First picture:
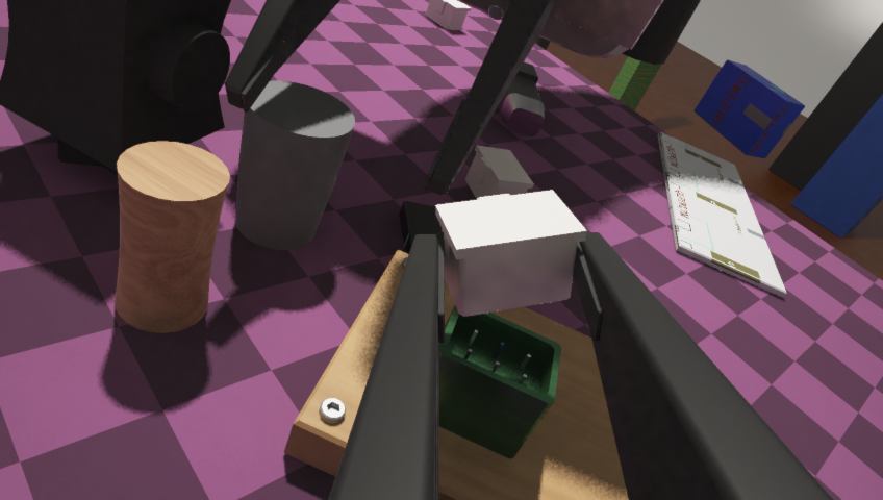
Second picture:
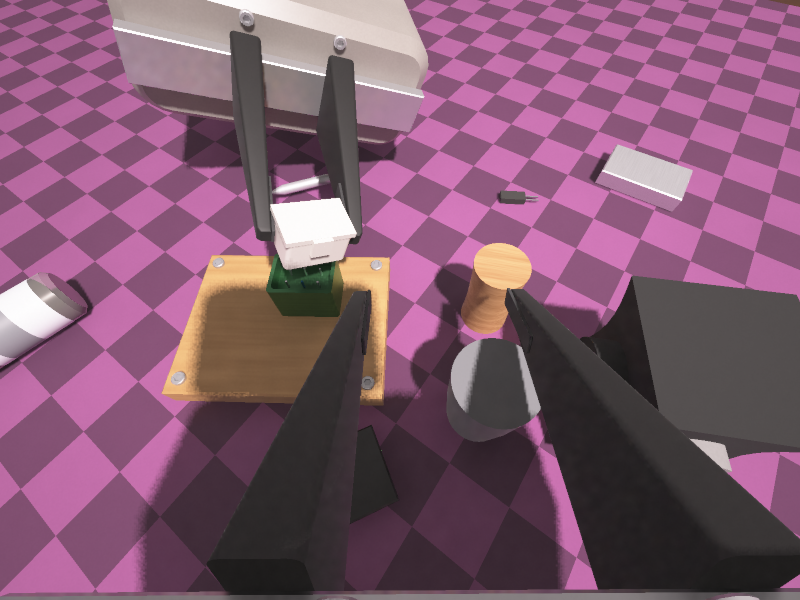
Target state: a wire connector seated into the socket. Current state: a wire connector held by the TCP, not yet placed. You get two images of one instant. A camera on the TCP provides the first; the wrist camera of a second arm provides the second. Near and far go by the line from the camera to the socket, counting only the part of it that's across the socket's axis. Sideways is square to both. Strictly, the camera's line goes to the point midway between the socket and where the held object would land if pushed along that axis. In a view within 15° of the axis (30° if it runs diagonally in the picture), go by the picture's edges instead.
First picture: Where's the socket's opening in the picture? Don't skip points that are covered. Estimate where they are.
(503, 348)
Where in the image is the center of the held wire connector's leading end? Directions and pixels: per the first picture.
(504, 285)
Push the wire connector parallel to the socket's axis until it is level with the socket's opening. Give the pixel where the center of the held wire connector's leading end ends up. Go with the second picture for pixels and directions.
(317, 272)
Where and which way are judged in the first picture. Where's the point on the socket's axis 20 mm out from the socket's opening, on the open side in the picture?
(545, 276)
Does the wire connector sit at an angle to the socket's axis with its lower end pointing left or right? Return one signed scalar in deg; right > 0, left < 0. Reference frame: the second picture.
-18.9
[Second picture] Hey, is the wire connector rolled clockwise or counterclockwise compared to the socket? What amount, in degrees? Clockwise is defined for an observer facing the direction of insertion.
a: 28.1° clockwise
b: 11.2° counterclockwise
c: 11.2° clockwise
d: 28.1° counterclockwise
d
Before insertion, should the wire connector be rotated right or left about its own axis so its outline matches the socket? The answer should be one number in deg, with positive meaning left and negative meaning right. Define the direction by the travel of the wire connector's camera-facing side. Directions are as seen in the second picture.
28.1
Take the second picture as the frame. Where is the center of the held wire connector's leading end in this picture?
(308, 247)
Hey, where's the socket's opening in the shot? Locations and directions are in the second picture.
(302, 272)
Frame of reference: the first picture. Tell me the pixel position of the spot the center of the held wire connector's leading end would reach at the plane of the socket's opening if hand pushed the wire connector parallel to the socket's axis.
(476, 337)
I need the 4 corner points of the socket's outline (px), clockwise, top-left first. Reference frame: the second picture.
(277, 256), (332, 257), (327, 289), (269, 288)
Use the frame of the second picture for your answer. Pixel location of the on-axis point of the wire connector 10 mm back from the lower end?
(312, 229)
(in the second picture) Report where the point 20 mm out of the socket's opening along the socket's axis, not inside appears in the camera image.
(286, 238)
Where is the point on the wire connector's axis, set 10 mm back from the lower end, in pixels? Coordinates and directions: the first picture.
(507, 240)
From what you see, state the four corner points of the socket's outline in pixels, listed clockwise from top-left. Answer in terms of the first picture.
(462, 304), (555, 346), (547, 397), (445, 350)
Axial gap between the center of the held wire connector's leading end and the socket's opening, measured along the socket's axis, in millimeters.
14.6 mm
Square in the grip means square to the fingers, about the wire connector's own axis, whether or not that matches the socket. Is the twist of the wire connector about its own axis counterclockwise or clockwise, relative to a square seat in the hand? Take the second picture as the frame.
Counterclockwise
